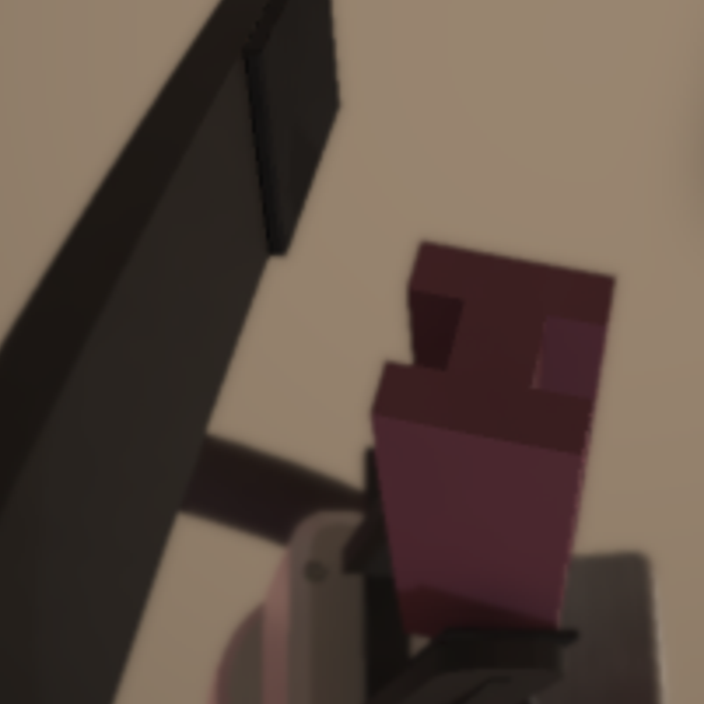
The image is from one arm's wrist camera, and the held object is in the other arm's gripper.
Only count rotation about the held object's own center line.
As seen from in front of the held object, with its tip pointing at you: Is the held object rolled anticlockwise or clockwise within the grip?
Clockwise

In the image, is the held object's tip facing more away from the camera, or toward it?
Toward
